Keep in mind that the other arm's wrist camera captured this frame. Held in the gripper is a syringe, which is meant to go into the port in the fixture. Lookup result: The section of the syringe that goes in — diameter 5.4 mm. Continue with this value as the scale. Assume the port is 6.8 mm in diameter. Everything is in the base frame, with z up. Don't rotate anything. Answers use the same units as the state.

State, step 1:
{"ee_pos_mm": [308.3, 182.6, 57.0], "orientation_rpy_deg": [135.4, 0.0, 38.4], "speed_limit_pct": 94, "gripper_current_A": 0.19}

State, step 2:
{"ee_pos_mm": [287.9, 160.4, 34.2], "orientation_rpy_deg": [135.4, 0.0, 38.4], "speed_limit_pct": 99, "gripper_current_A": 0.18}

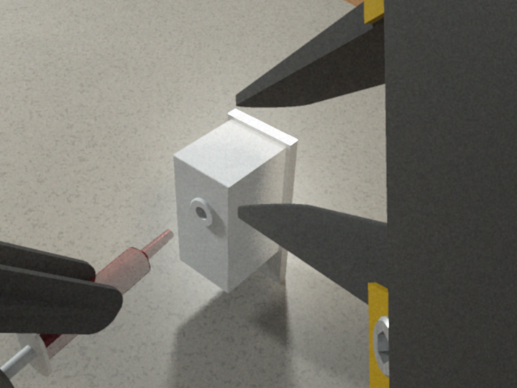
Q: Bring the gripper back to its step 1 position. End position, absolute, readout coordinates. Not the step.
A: [308.3, 182.6, 57.0]
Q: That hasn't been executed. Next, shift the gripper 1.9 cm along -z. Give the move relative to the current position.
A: [0.0, 0.0, -19.0]
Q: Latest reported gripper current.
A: 0.18 A
